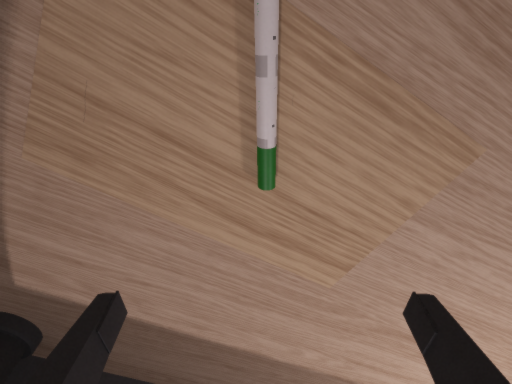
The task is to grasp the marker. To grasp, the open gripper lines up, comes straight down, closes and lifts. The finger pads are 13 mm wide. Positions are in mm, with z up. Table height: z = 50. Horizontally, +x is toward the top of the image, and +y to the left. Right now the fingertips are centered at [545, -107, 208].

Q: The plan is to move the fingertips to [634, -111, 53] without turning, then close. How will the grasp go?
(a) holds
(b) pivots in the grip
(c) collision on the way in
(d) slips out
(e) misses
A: a
